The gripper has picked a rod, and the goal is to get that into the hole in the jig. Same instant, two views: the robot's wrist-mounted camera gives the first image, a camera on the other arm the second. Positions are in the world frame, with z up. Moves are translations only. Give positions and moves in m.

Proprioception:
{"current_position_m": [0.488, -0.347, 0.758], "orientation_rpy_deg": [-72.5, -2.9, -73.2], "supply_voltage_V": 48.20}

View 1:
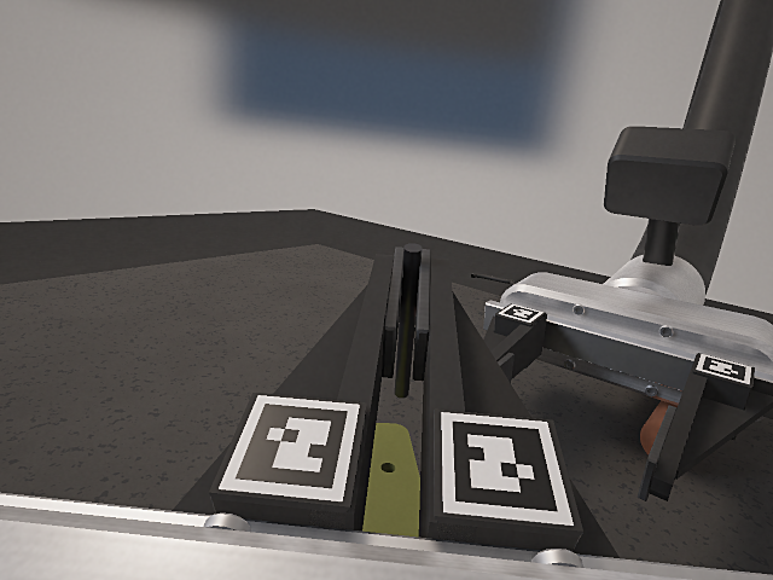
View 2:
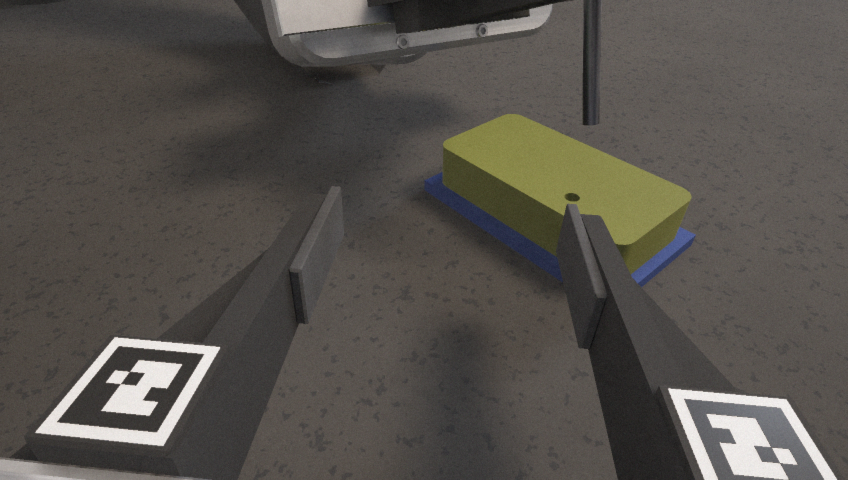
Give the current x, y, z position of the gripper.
[0.488, -0.347, 0.758]
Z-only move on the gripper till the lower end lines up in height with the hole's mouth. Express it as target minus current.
[0.000, 0.000, -0.025]
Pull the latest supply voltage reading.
48.20 V
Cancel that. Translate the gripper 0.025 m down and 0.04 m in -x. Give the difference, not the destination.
[-0.040, 0.000, -0.025]
